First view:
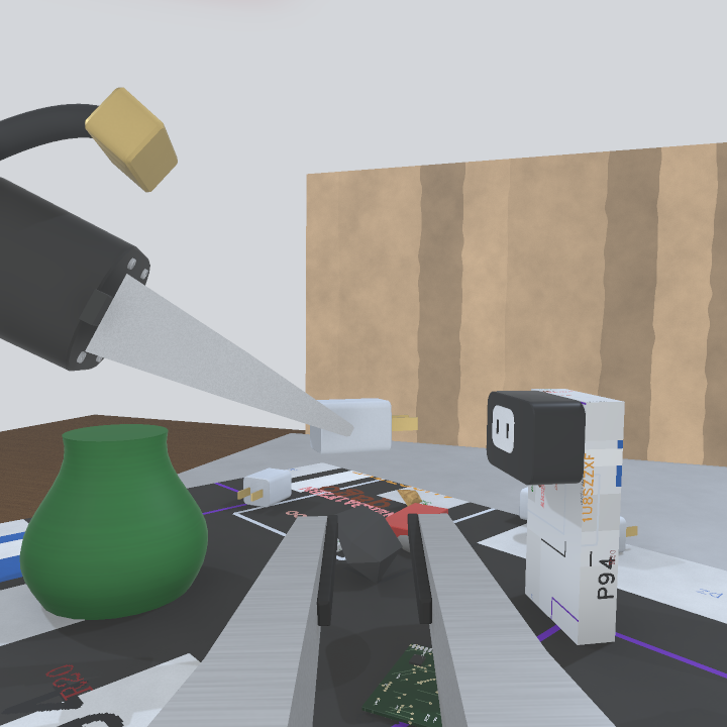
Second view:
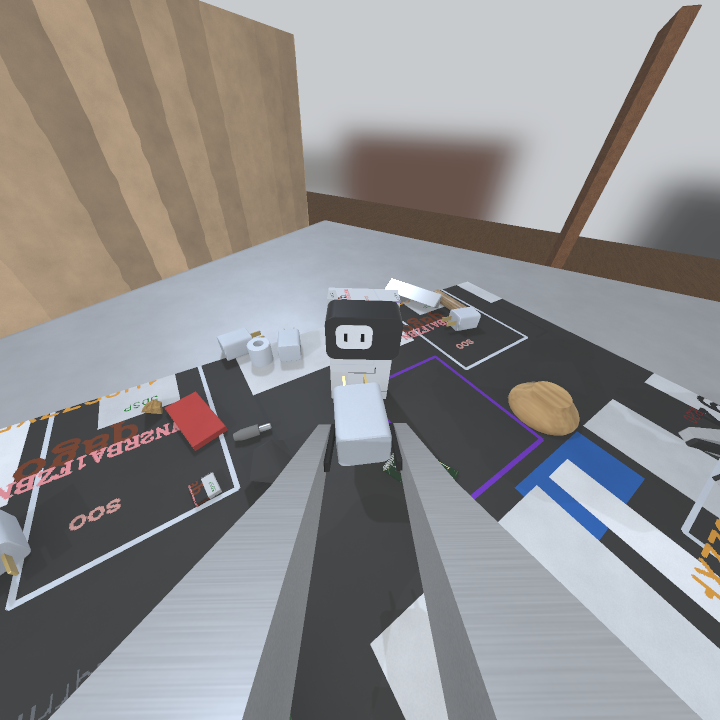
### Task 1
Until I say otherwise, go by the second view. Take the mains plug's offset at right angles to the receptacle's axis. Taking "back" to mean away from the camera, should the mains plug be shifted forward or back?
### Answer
back

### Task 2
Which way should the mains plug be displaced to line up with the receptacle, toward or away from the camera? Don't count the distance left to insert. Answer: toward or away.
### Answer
away

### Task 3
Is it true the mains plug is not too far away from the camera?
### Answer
Yes

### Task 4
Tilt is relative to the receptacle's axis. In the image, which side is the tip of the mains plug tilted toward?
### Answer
Left

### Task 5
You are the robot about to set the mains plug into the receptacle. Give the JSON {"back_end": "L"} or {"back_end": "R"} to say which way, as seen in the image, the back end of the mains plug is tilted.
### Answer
{"back_end": "R"}

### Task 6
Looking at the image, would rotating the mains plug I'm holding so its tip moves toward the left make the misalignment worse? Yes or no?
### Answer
Yes
